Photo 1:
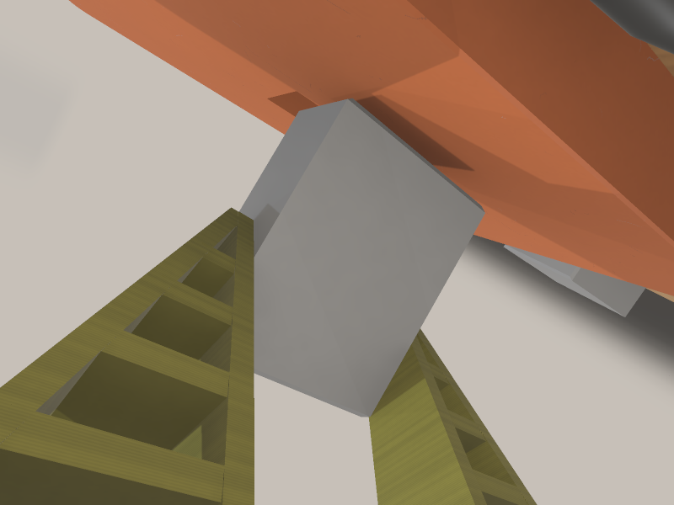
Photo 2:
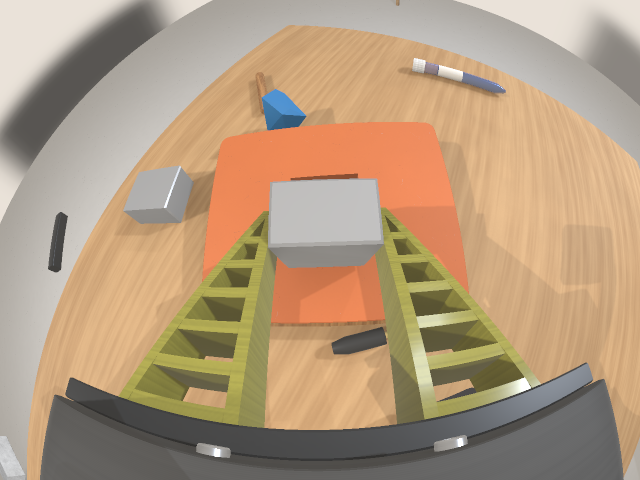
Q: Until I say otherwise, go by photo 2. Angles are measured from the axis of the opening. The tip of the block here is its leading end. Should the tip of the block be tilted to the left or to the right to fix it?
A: The tip should be tilted to the right.
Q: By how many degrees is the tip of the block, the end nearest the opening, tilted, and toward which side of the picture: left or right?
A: 4° to the left
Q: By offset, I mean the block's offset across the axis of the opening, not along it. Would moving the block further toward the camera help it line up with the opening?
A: No
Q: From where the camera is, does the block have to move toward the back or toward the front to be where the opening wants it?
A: back
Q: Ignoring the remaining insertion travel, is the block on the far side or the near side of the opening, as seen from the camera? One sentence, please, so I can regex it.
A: It is on the near side.
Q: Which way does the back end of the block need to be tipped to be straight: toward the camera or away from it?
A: The back end needs to be tipped away from the camera.
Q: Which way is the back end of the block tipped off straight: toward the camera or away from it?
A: The back end is tipped toward the camera.
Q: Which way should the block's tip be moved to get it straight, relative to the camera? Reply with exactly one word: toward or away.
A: toward
